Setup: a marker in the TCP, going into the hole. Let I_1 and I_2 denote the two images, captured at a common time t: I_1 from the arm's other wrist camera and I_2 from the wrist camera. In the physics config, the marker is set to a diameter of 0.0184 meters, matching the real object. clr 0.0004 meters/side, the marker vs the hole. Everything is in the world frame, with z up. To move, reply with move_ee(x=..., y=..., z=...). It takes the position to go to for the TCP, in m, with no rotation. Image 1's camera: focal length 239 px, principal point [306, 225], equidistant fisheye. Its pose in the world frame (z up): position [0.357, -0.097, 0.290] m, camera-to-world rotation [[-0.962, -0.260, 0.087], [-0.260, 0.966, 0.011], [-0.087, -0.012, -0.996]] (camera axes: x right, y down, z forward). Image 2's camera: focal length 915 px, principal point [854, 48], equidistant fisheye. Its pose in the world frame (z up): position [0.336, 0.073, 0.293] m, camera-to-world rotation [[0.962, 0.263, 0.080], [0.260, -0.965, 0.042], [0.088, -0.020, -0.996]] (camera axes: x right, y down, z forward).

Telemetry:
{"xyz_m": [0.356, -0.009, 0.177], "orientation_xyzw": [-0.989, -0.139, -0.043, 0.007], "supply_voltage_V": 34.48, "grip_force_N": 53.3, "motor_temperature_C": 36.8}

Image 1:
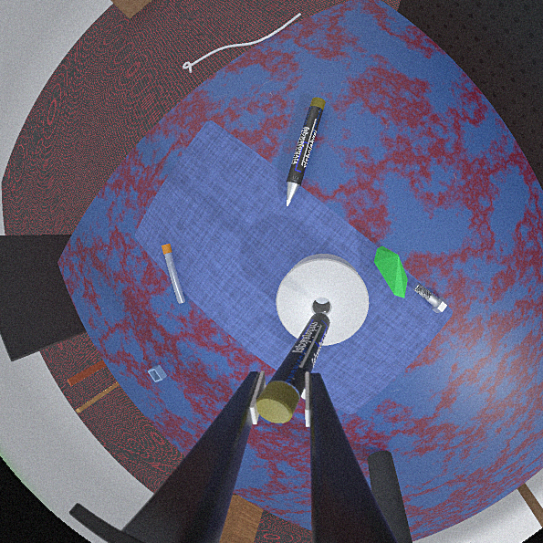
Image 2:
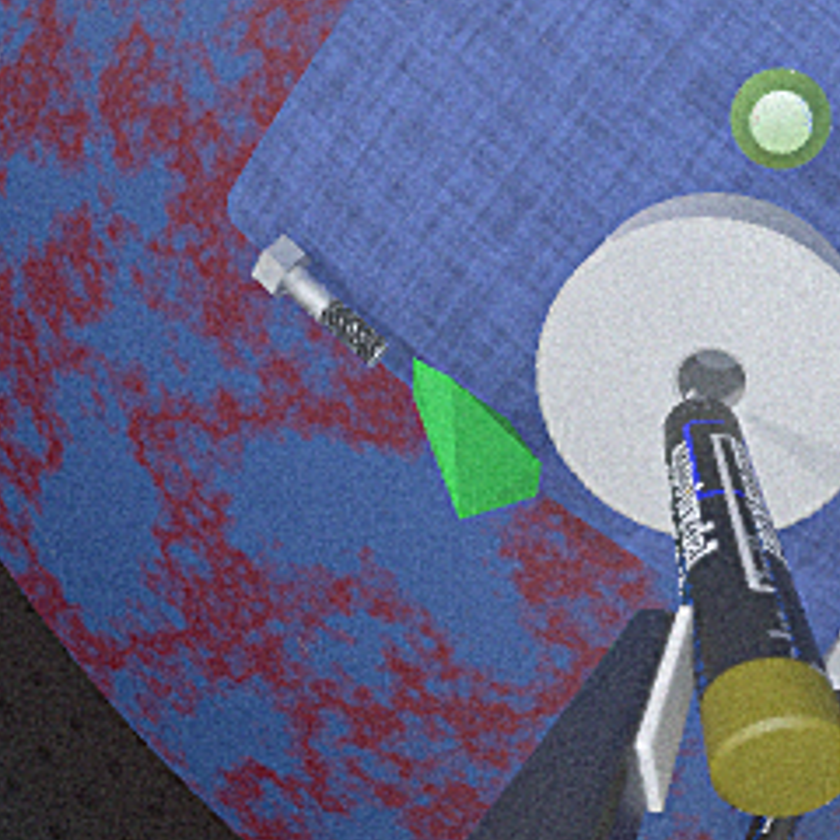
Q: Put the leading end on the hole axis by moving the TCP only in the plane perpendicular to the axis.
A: move_ee(x=0.360, y=-0.009, z=0.177)
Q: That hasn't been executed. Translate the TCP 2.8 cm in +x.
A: move_ee(x=0.384, y=-0.009, z=0.177)
